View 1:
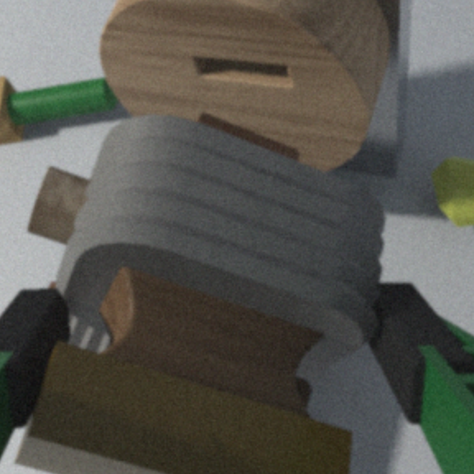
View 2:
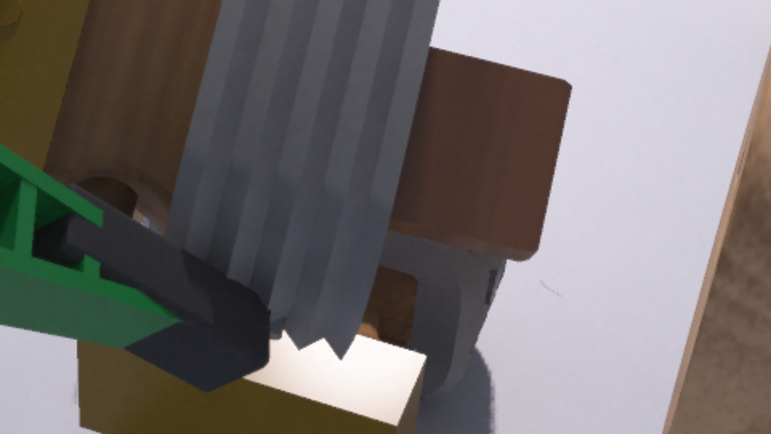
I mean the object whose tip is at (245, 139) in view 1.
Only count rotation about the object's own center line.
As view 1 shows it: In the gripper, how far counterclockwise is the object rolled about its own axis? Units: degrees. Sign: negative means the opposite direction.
-21.3
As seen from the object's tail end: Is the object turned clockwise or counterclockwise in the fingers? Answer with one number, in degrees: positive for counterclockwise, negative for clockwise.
-21.3
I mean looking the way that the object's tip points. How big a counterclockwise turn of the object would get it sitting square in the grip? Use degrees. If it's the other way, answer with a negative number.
+21.3
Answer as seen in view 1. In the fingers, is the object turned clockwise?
yes
